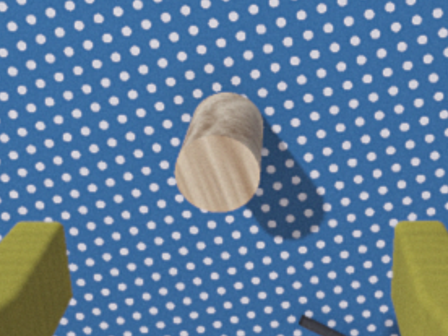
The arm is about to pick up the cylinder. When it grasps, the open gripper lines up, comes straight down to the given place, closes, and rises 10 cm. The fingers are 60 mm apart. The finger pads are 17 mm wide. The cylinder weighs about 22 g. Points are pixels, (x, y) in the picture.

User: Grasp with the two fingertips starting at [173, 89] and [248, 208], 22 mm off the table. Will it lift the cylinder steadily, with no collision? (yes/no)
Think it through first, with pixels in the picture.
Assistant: Way in: clear.
The fingers overlap it by 24 mm from their tips.
Width at the pads: 30 mm
Once gripped, the pads press on it head-on.
Weight: about 22 g
Center of mass: [222, 148], 5 mm horizontally from the middle of where it's gripped
The pads can hold that.
Answer: yes
